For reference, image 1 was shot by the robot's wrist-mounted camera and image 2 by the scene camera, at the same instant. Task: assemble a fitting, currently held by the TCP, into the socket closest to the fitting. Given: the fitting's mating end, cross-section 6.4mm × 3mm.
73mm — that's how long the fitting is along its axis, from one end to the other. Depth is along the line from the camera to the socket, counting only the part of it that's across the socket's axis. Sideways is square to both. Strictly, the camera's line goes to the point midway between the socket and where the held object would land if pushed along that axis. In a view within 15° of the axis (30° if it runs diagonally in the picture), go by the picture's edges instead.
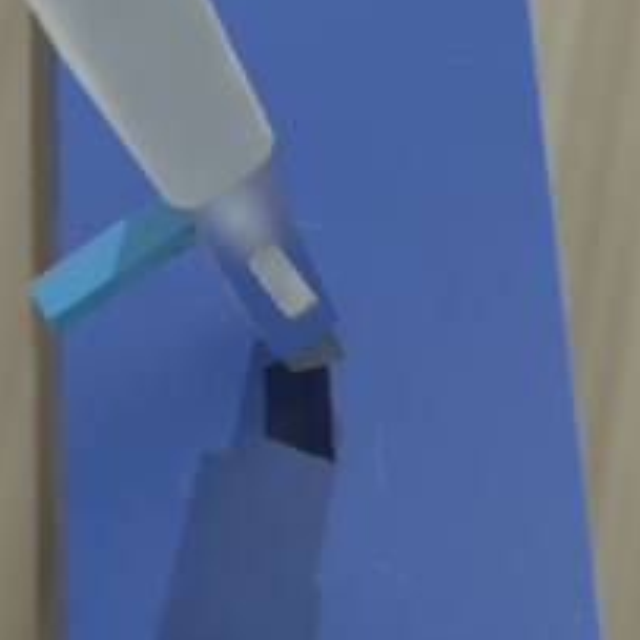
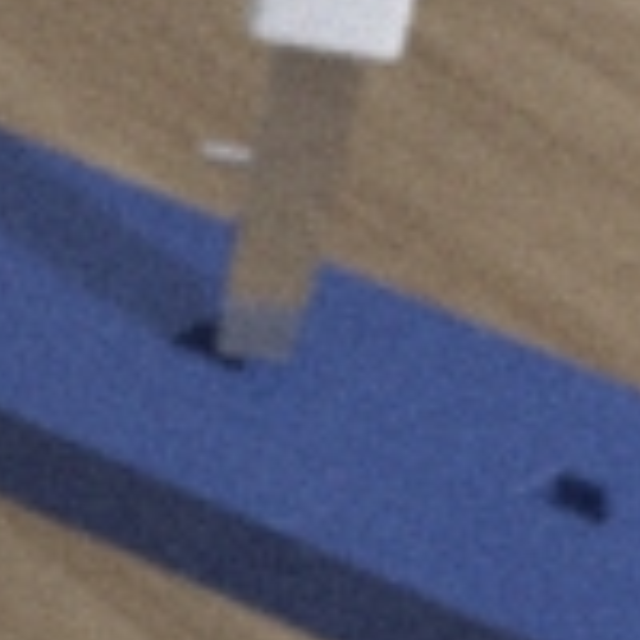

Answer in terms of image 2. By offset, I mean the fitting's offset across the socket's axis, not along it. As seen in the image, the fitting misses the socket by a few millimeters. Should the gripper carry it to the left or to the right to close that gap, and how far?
To the left, 3.3 mm
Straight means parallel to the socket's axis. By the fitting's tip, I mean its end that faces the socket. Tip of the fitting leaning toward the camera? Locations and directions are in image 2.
Yes
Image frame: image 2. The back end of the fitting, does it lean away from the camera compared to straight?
Yes
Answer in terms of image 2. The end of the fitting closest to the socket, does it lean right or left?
It leans left.
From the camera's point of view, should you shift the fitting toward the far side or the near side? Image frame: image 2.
The far side
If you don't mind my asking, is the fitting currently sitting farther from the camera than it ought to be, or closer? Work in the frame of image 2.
closer
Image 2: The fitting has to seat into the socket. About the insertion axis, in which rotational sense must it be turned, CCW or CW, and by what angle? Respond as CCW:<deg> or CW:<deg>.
CW:29
